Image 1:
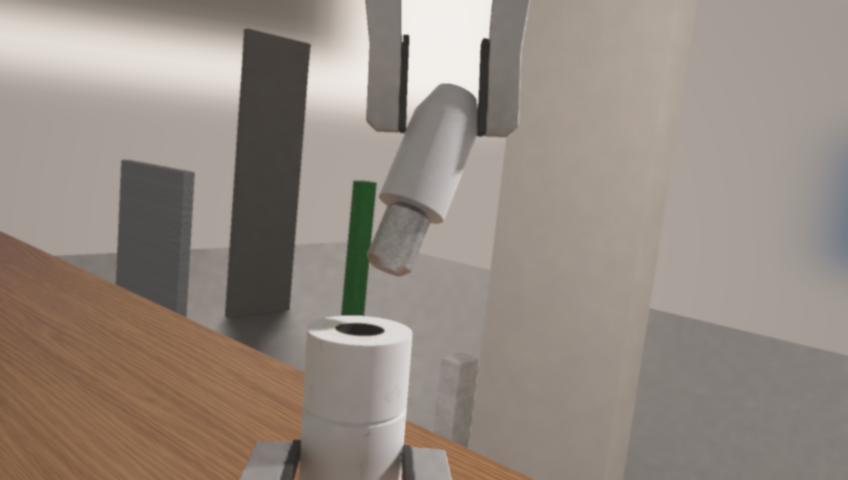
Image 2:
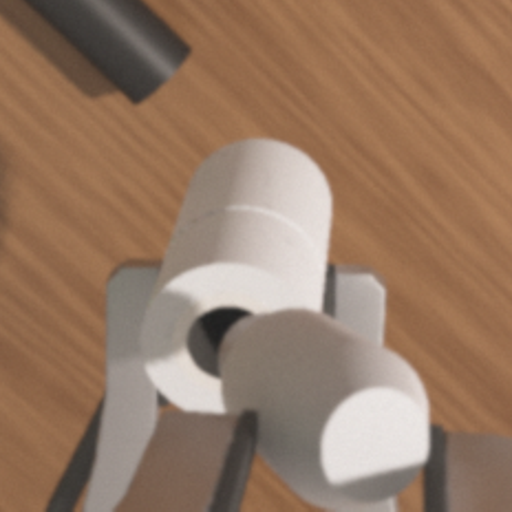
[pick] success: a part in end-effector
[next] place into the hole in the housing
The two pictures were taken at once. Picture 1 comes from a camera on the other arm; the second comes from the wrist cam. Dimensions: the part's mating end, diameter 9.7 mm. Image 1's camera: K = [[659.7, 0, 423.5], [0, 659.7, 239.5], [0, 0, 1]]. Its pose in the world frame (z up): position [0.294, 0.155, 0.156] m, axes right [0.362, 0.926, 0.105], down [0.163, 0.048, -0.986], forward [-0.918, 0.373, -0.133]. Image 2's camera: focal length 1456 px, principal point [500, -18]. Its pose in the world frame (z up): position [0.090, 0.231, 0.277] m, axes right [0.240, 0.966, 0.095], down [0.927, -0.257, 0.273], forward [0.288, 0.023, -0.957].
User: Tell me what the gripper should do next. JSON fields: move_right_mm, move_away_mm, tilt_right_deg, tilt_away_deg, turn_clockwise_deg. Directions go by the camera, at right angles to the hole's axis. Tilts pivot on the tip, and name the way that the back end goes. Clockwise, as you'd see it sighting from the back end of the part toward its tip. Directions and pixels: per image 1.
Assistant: {"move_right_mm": -4.4, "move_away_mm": -5.2, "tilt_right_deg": -18, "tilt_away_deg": -20, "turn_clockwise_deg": 0}
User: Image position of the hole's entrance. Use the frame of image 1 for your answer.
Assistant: [360, 329]
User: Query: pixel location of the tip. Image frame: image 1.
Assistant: [386, 270]
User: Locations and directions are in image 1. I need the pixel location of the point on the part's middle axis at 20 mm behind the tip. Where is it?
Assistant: [421, 183]
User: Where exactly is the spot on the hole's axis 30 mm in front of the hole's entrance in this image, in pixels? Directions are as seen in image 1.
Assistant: [370, 178]
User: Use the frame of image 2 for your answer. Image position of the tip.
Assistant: [259, 354]
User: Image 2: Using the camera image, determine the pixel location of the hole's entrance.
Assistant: [229, 343]
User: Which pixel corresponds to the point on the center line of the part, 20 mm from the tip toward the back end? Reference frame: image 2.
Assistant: [307, 392]
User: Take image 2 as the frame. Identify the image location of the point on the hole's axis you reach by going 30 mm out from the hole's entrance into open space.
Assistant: [195, 496]
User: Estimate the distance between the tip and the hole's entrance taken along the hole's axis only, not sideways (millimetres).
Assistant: 11.4
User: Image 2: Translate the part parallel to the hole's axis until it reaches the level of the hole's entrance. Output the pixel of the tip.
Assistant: [267, 305]
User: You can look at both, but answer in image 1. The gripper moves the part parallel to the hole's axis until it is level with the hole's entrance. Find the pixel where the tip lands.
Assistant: [382, 323]
